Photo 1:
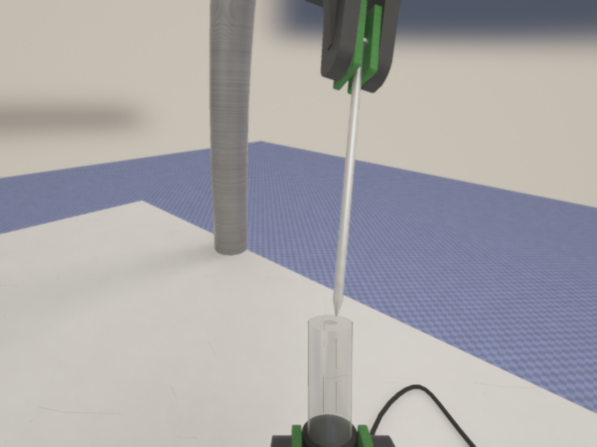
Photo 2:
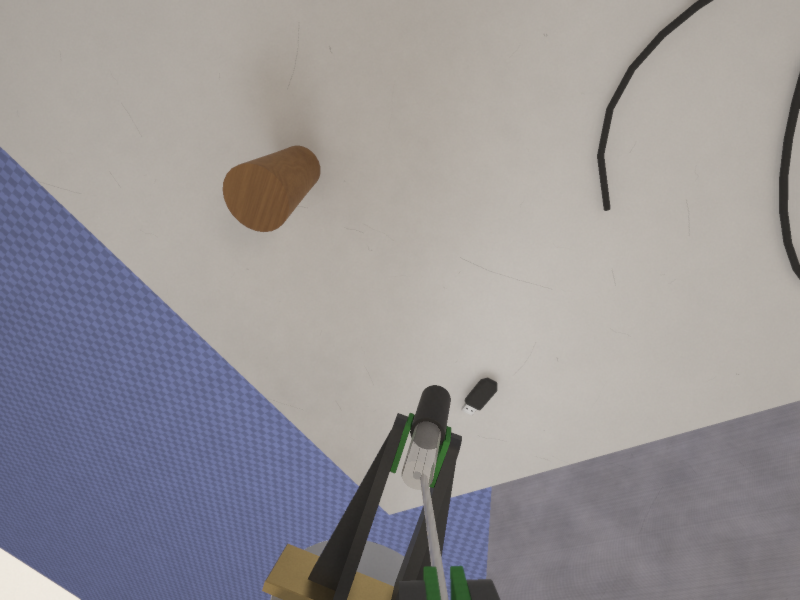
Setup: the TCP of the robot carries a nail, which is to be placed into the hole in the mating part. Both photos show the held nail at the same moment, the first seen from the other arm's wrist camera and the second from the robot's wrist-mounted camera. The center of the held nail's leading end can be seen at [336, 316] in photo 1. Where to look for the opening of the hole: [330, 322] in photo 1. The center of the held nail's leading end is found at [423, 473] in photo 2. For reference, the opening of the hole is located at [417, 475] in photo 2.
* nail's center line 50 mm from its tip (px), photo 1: [352, 129]
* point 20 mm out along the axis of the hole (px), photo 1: [330, 239]
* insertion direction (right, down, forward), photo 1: [0.00, 1.00, 0.07]
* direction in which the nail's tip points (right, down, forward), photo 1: [-0.11, 0.97, -0.19]
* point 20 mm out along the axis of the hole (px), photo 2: [407, 516]
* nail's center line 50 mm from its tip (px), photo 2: [436, 562]
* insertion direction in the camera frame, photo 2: [0.18, -0.22, 0.96]
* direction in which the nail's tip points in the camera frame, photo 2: [-0.01, -0.01, 1.00]
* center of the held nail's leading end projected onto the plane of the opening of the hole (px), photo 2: [423, 472]
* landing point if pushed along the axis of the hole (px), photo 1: [336, 319]
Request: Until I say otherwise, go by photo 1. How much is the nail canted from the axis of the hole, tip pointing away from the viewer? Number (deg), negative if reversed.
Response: -16
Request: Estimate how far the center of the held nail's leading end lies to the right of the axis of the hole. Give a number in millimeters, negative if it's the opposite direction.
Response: +1.4
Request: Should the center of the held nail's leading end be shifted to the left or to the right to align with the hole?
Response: left
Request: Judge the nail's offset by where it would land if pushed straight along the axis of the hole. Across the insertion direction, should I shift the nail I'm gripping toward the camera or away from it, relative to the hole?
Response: I should shift it toward the camera.
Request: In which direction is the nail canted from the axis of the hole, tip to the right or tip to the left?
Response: left
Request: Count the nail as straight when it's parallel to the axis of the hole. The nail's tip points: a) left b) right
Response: a
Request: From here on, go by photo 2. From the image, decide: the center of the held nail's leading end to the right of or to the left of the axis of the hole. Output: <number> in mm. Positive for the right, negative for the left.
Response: +1.8
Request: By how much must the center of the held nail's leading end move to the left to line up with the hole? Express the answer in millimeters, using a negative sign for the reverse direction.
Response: +1.8
